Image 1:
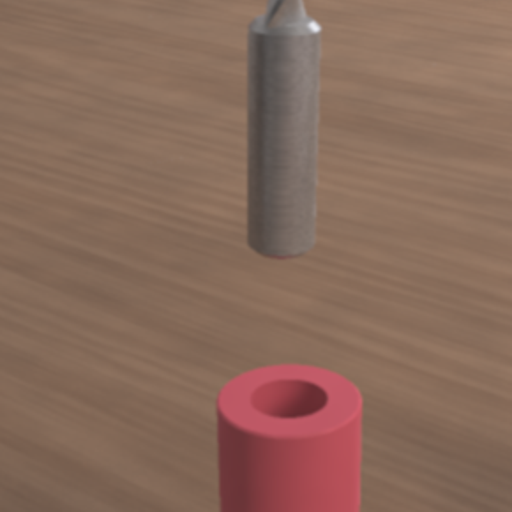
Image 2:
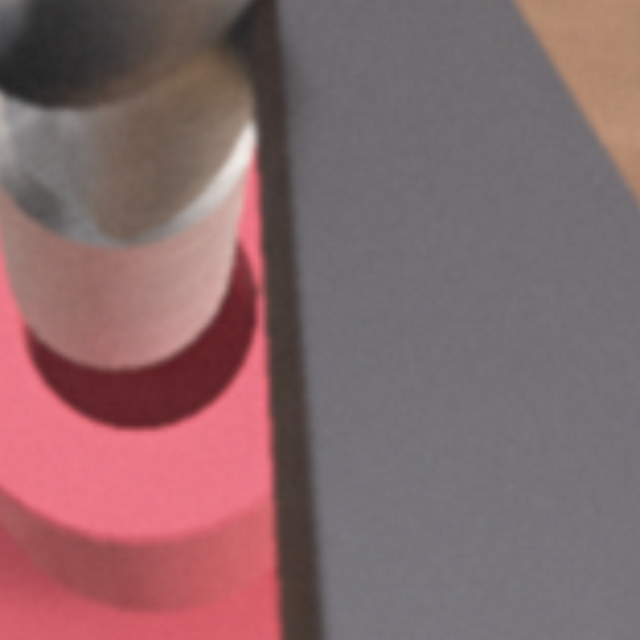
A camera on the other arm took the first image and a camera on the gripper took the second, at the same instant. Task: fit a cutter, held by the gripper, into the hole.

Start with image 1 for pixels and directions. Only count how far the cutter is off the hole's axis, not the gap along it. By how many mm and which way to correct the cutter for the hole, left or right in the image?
1 mm right
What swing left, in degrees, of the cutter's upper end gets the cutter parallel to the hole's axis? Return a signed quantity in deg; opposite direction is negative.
1.3
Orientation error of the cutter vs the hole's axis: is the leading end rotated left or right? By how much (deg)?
Left, 1.3°
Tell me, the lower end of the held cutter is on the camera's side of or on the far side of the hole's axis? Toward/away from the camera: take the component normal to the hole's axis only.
Camera's side
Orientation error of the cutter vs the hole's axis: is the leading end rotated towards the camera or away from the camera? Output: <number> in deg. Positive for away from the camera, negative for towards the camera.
0.7
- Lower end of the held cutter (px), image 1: (280, 248)
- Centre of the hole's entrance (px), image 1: (289, 398)
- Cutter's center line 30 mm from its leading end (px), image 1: (283, 72)
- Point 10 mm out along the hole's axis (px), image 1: (288, 347)
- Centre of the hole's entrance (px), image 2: (138, 304)
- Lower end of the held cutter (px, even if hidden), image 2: (116, 252)
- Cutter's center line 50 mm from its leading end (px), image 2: (116, 33)
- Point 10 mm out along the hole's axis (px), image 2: (134, 277)
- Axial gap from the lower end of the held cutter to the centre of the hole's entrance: 29 mm
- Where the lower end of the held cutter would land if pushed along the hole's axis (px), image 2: (130, 333)
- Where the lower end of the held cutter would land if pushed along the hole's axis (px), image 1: (282, 401)
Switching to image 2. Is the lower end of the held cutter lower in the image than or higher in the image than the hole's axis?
Lower
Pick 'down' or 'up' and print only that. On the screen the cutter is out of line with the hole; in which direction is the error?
down
